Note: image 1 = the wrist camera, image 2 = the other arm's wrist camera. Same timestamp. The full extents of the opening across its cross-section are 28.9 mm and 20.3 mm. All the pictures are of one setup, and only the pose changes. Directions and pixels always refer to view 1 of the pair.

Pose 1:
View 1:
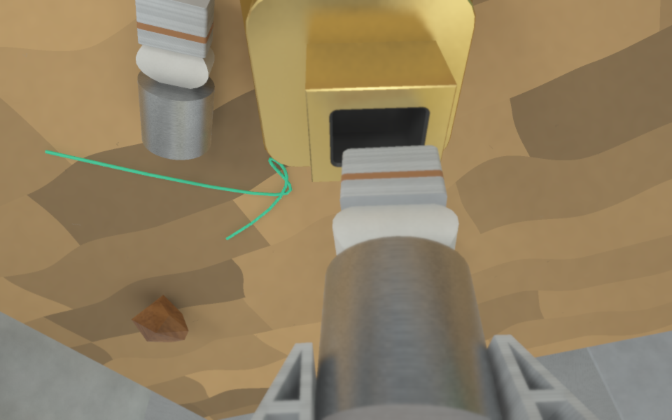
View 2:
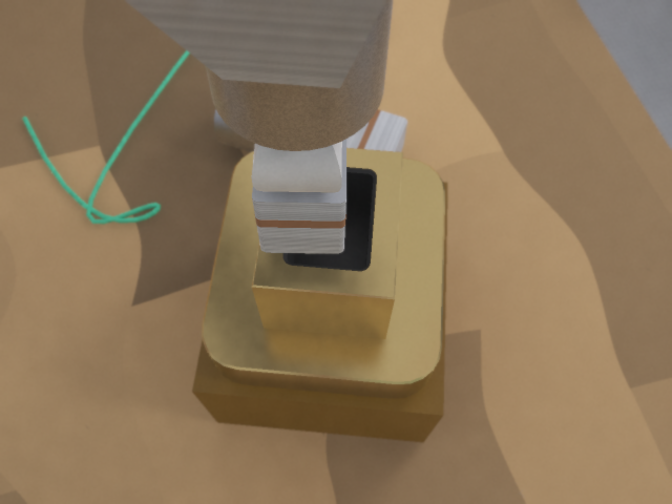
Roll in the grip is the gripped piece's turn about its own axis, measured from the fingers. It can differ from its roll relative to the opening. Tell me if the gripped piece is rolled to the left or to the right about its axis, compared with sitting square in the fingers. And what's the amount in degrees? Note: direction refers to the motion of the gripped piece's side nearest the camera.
5° left
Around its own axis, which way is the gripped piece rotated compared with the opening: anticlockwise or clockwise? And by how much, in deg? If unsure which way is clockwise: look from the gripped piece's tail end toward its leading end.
5° anticlockwise
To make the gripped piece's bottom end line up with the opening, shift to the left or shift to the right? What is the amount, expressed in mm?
1.7 mm left
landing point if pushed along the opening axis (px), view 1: (386, 154)
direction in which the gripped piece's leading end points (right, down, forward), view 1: [0.05, -0.71, 0.70]
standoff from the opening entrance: 8.6 mm

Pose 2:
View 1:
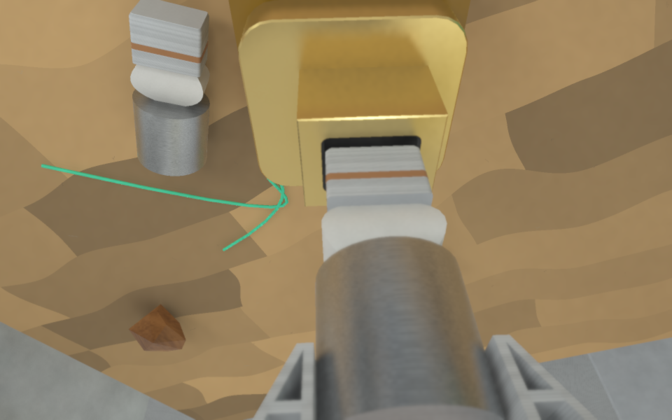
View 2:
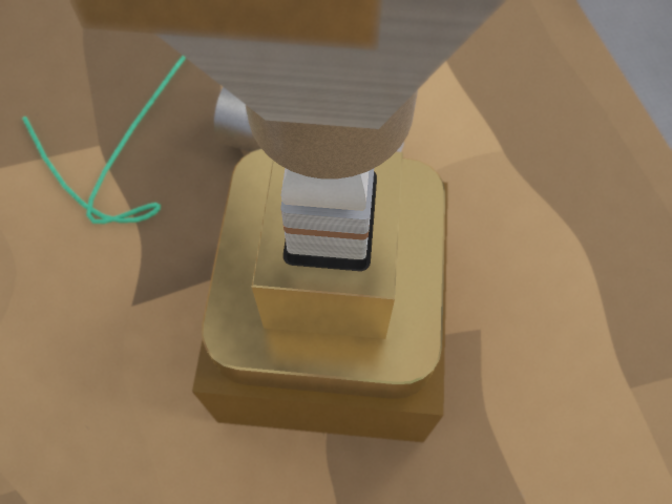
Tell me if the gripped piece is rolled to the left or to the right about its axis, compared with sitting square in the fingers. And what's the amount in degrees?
0°
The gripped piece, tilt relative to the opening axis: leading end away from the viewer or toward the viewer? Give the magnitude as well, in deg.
0°
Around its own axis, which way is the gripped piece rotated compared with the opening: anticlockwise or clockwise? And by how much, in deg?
0°
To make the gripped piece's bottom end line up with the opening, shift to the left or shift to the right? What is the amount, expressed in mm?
0.0 mm
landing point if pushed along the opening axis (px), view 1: (370, 165)
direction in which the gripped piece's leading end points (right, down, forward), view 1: [-0.04, -0.71, 0.70]
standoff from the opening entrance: 2.6 mm

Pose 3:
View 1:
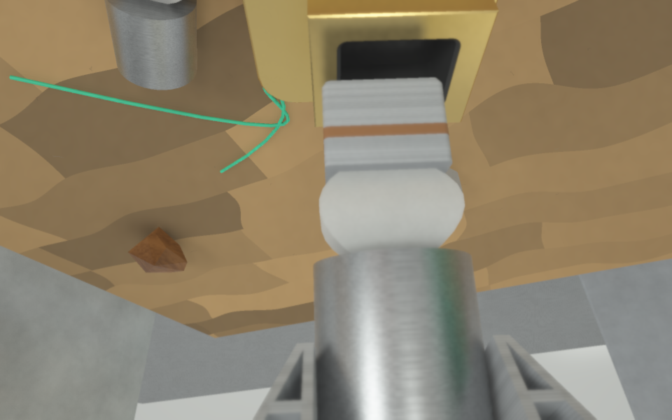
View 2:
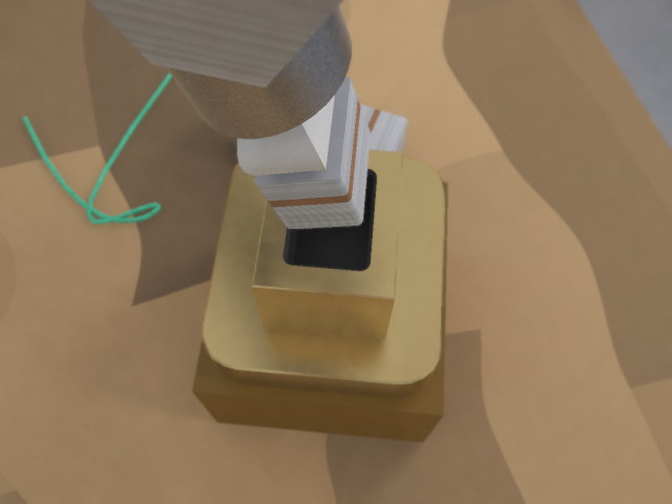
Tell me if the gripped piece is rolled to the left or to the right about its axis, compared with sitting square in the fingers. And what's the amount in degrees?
0°
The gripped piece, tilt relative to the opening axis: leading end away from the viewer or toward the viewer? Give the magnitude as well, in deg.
16° toward
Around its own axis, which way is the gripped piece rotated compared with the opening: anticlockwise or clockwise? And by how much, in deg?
0°
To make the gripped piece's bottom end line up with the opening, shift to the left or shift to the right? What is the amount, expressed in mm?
5.3 mm right
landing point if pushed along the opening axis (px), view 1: (374, 80)
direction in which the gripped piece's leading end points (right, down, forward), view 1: [-0.04, -0.95, 0.29]
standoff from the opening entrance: 8.1 mm

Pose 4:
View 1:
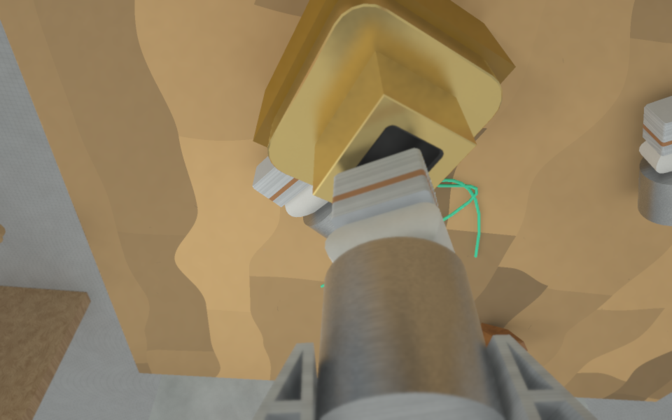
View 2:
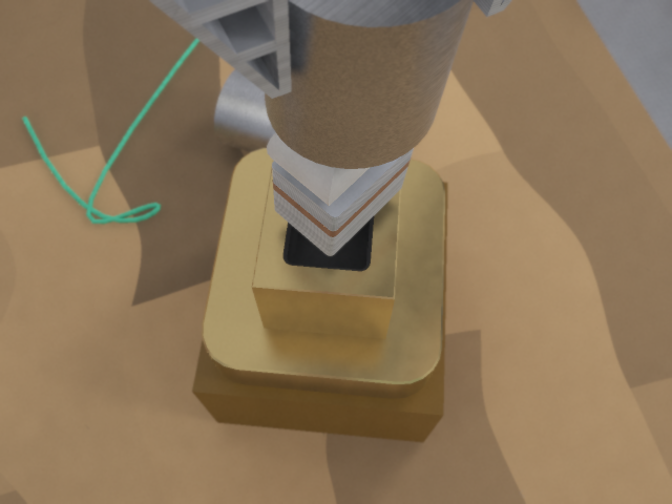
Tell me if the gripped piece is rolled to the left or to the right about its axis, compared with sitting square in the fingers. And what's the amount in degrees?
23° left
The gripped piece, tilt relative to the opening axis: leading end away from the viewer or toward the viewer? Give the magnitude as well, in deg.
3° away
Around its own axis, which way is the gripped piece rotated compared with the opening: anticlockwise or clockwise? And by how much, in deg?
37° clockwise
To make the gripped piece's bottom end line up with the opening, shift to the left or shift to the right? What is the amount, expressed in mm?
2.4 mm right
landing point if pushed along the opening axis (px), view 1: (383, 173)
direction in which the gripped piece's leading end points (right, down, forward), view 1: [0.03, -0.65, 0.76]
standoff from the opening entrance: 5.2 mm
